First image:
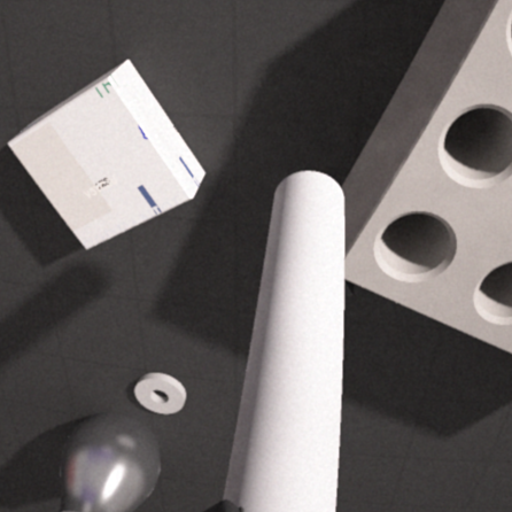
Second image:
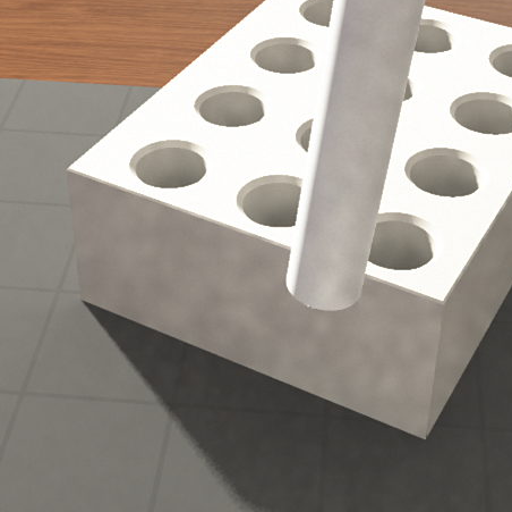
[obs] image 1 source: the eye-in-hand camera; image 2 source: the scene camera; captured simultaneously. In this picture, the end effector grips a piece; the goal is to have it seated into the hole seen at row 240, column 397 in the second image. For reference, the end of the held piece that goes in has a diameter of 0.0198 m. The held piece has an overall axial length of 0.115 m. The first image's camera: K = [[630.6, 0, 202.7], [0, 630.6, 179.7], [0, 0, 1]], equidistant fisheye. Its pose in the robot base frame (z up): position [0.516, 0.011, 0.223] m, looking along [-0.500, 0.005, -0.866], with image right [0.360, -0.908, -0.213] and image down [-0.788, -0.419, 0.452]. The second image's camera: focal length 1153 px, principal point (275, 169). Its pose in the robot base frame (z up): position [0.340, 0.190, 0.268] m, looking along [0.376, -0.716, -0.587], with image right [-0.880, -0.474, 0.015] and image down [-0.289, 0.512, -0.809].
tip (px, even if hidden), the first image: (309, 198)
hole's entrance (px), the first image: (415, 247)
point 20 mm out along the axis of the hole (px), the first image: (420, 285)
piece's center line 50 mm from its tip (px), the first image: (298, 327)
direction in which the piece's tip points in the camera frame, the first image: [0.18, -0.55, 0.82]
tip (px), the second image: (323, 288)
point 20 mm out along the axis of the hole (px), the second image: (402, 185)
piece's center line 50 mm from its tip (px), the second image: (354, 128)
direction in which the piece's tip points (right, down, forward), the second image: [-0.12, 0.82, 0.56]
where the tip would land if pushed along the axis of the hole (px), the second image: (321, 316)
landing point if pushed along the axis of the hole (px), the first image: (311, 182)
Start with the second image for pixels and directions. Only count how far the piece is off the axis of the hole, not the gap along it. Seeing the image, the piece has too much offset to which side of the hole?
The left
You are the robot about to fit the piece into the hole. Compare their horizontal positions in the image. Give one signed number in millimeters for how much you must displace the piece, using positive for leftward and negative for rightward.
-19.3 mm
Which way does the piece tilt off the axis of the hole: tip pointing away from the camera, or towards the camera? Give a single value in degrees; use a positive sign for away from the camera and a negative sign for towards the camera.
-2
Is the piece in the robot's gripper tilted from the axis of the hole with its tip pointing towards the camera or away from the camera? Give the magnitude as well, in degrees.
towards, 2°
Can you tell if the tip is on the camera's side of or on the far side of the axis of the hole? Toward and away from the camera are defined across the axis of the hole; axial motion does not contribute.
camera's side
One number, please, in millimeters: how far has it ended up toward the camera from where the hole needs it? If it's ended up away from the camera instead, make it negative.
+34.7 mm
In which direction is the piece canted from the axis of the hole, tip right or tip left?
left
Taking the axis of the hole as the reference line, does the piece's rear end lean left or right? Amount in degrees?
right, 6°
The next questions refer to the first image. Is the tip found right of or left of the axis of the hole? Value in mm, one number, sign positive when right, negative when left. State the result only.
-31.7
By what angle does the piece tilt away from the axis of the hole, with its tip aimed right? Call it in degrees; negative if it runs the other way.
-1
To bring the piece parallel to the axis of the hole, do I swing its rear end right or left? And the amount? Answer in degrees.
left, 1°
